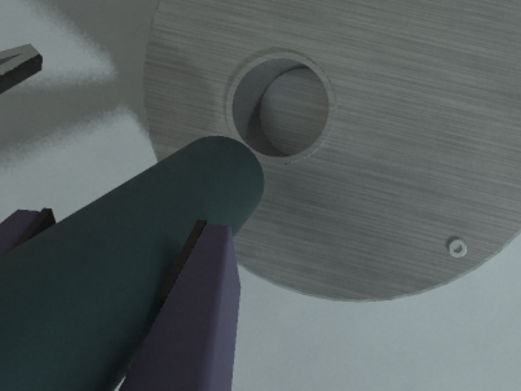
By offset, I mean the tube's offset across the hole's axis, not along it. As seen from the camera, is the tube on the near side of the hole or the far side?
far
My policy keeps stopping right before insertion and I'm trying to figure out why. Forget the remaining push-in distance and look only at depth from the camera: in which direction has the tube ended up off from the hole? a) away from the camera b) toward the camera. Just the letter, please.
a
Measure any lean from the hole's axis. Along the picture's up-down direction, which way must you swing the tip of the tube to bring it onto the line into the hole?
Downward
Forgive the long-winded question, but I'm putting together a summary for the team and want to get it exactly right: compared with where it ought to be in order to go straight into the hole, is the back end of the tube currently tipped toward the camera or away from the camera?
Toward
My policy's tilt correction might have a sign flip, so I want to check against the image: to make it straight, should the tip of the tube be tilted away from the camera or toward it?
The tip should be tilted toward the camera.
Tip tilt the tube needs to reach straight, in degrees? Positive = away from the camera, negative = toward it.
-7.1°
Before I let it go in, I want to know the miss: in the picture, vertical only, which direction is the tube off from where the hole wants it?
Down
